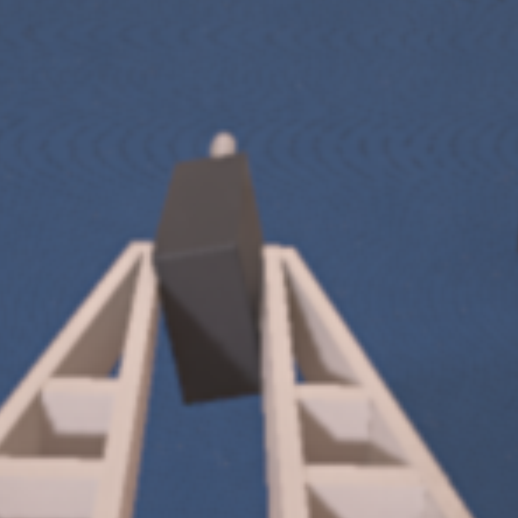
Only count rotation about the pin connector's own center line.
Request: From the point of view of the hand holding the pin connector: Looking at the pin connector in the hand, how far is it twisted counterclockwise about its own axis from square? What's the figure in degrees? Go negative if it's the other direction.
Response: 14
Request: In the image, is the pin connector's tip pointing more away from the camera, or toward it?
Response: Away
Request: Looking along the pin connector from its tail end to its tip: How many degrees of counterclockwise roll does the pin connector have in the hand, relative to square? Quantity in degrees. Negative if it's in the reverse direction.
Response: 14
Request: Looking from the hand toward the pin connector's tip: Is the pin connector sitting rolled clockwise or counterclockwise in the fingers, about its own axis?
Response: Counterclockwise
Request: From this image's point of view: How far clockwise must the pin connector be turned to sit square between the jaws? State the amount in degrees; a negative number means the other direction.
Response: 14
